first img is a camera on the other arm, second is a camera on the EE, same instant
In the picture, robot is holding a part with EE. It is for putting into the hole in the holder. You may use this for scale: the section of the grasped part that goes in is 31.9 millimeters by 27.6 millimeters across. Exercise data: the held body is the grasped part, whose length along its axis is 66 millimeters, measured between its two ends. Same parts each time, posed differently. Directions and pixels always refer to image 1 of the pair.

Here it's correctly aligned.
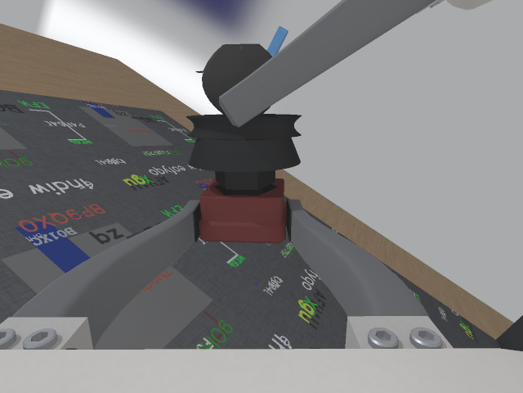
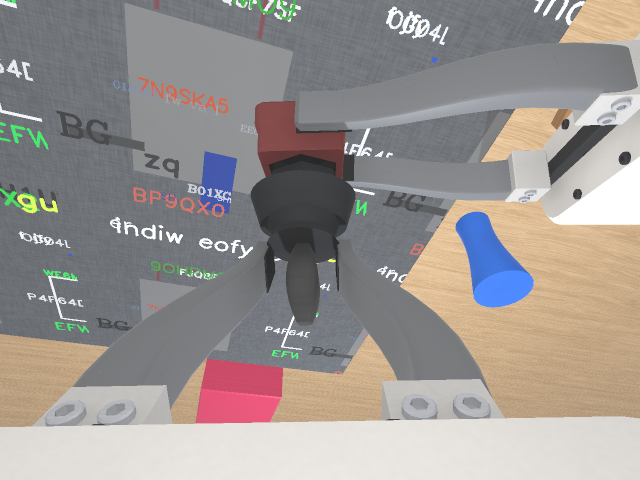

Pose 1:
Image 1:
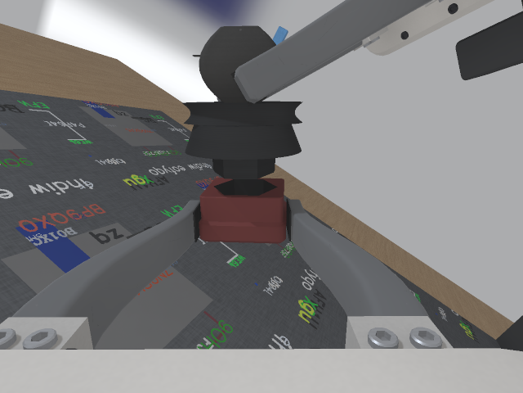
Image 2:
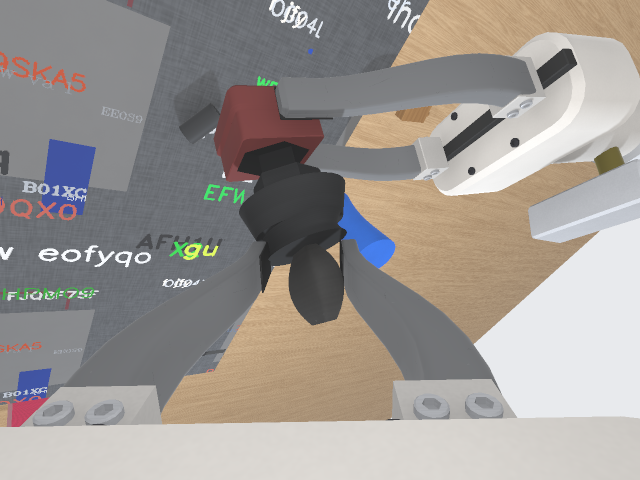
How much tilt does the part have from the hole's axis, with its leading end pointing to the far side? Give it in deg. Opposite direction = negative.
0
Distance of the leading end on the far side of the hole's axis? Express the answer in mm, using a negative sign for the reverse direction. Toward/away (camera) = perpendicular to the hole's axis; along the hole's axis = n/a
-3.9
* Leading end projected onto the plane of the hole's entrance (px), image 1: x=244, y=188
